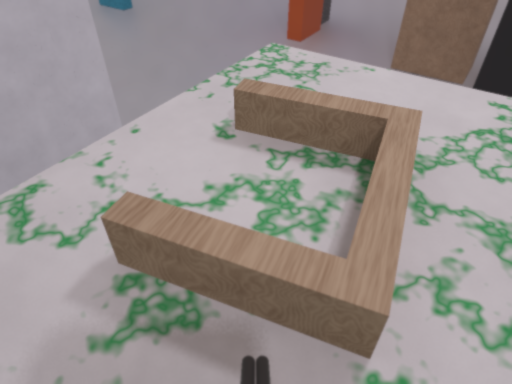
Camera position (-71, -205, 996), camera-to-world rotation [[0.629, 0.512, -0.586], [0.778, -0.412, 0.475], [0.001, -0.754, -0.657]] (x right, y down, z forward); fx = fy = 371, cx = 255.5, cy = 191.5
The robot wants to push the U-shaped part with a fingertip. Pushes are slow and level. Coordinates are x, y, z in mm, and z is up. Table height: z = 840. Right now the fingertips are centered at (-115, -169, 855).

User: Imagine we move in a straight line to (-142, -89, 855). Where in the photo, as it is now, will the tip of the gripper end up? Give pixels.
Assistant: (343, 235)

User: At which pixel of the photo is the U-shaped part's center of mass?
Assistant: (317, 185)

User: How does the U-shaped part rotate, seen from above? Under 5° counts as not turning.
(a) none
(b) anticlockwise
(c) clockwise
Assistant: b

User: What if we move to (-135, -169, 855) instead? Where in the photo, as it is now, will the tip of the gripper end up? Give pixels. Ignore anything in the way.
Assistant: (223, 338)
